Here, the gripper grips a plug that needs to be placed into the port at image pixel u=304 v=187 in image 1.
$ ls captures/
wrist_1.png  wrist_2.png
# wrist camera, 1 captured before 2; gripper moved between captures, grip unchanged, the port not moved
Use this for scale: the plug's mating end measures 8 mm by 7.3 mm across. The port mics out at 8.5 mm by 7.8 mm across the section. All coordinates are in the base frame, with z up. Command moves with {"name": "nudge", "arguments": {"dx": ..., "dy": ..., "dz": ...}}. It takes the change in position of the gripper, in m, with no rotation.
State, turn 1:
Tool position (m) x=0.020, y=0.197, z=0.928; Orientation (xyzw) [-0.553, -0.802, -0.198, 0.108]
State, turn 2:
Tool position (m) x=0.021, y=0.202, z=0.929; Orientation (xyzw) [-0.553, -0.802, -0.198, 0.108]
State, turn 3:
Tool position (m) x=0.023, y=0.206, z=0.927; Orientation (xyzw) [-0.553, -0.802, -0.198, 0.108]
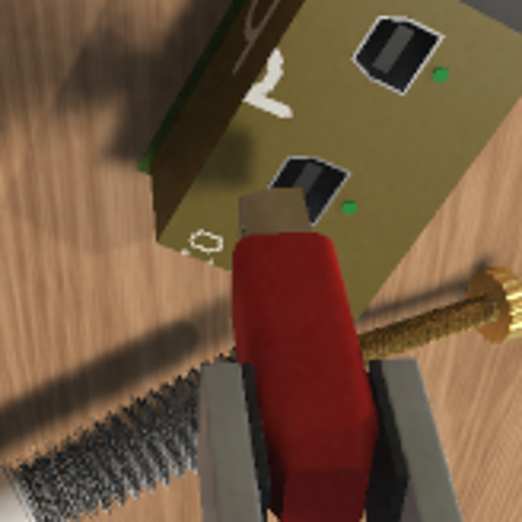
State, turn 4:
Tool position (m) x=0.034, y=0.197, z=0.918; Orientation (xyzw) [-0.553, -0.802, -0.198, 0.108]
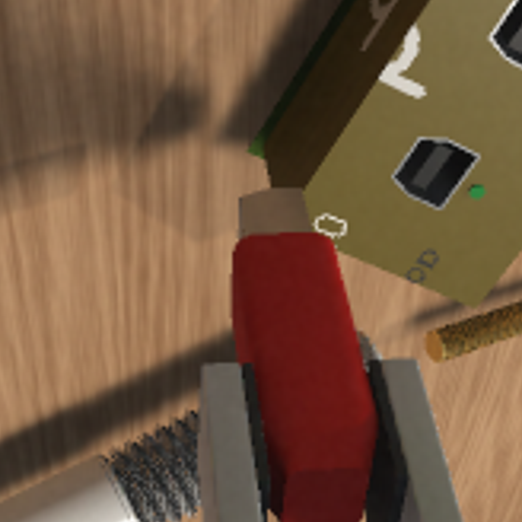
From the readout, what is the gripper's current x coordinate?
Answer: 0.034
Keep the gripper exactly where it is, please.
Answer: {"name": "nudge", "arguments": {"dx": 0.000, "dy": 0.000, "dz": 0.000}}
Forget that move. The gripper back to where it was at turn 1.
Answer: {"name": "nudge", "arguments": {"dx": -0.014, "dy": 0.000, "dz": 0.010}}
